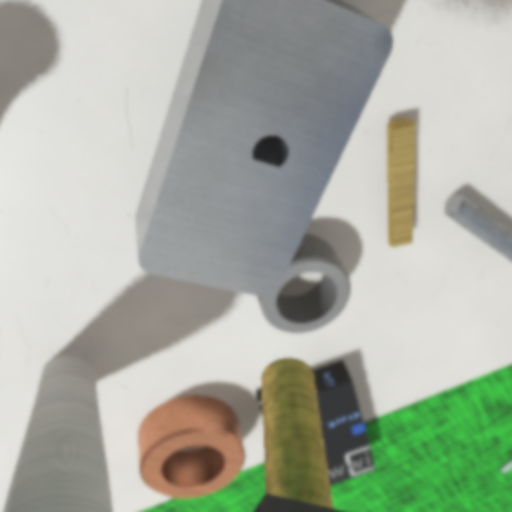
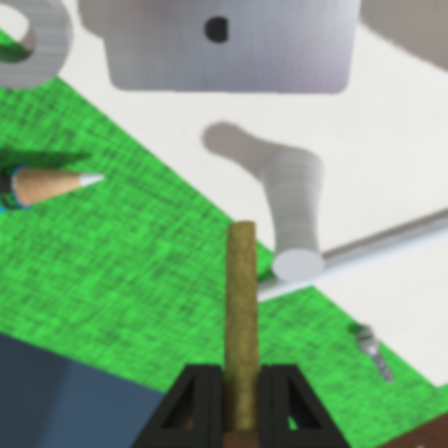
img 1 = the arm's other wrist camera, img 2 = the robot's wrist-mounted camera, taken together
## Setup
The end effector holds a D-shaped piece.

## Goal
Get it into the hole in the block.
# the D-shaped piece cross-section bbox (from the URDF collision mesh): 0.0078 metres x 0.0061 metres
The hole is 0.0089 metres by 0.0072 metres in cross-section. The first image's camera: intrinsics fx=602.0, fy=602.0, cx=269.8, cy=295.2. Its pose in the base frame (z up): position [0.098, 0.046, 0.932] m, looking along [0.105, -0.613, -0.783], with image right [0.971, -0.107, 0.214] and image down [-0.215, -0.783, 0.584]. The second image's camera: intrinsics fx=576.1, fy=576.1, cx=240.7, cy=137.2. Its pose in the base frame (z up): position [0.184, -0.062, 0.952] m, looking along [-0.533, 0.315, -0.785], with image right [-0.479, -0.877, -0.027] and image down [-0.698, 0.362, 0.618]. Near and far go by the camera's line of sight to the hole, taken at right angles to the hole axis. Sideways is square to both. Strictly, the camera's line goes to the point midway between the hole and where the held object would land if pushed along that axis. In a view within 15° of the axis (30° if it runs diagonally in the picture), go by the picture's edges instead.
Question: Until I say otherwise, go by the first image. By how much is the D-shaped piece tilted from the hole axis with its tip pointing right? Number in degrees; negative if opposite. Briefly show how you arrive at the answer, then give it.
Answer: Tip at (287, 376)
20 mm back along its center line: (297, 489)
If it were straight, that would be at (326, 490)
The difference has a component of 24.5 px left
At about 8.25 px/mm, that's 24.5 / 8.25 = 3.0 mm
Its back end leans asin(3.0 / 20) = 9° that way, so its tip points right
Answer: 9
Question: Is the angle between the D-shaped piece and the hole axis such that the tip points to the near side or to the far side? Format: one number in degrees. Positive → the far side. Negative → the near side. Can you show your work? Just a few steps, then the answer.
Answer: Tip at (287, 376)
20 mm back along its center line: (297, 489)
If it were straight, that would be at (326, 490)
The difference has a component of 9.8 px to the near side
At about 4.87 px/mm, that's 9.8 / 4.87 = 2.0 mm
Its back end leans asin(2.0 / 20) = 6° that way, so its tip points to the far side
Answer: 6
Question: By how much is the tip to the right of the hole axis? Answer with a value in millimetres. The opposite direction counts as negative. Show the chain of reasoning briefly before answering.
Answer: Tip at (287, 376), hole at (270, 153)
Gap along the axis ≈ 68.7 mm
Pushed straight in, it lands at (218, 176)
Its miss has a component of 57.0 px left
Scale that way ≈ 4.24 px/mm
Offset = 57.0 / 4.24 = 13.4 mm
Answer: -13.4
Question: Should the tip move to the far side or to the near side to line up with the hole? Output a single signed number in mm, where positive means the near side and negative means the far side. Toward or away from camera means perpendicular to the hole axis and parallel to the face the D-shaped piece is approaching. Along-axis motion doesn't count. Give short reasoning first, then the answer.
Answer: The first image: tip at (287, 376), hole at (270, 153)
The second image: tip at (245, 229), hole at (218, 30)
Let g be the gap along the axis, d the offset away from the first image's camera, and s the offset to the right in the first image
s ≈ -13.5 mm
In the first image it looks 29.3 mm out along the axis: 0.44 g + 0.89 d + 0.09 s = 29.3
In the second image it looks 39.7 mm out along the axis: 0.47 g - 0.68 d - 0.56 s = 39.7
Solving: g = 68.8 mm, d = 0.3 mm
Answer: 0.3
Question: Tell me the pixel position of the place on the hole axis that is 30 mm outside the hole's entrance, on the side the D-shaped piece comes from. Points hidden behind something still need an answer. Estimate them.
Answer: (303, 213)
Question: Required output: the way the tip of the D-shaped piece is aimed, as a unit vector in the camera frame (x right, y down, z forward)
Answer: [-0.04, -0.56, 0.83]
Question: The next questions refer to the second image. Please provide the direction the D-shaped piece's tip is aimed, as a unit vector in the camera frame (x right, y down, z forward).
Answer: [0.00, -0.75, 0.66]
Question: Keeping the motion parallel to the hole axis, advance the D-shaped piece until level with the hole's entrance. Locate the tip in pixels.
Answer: (250, 59)
